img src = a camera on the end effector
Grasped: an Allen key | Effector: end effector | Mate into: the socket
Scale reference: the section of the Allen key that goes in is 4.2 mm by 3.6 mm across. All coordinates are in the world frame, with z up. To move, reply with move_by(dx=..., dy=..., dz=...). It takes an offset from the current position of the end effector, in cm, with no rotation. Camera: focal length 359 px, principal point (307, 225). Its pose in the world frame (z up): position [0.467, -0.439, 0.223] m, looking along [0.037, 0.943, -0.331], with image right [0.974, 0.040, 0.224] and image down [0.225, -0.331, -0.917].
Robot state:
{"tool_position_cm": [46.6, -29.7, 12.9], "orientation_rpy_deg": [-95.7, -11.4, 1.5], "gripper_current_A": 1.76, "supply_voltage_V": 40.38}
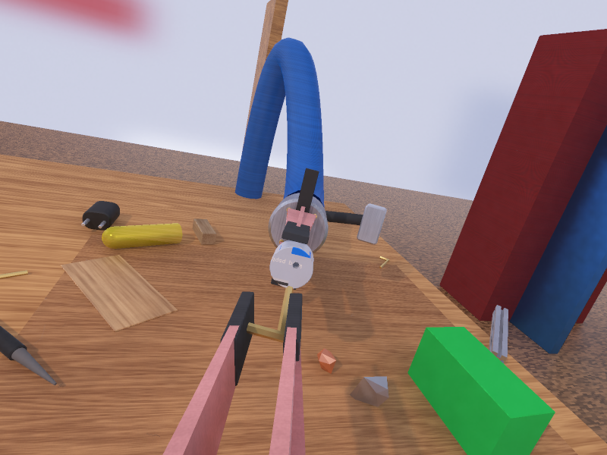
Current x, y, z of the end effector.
[46.6, -29.7, 12.9]

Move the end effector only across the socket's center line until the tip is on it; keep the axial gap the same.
move_by(dx=0.1, dy=-0.1, dz=-0.4)
